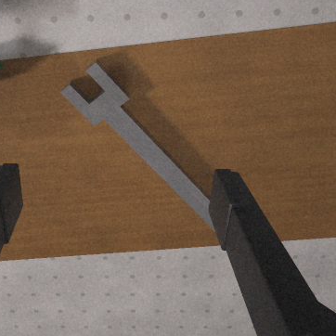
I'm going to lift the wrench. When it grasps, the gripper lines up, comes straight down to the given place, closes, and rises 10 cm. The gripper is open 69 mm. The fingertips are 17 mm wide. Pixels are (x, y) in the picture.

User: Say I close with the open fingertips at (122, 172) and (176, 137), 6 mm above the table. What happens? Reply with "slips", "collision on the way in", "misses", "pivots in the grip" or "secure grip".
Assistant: secure grip
